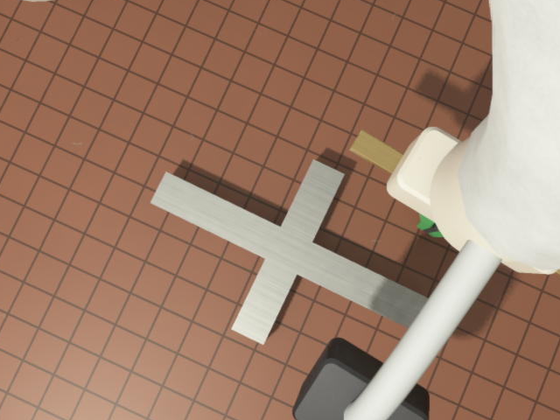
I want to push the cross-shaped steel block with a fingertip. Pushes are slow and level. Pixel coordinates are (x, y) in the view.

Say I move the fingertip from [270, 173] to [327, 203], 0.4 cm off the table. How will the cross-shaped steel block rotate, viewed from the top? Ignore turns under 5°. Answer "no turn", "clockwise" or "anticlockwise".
clockwise
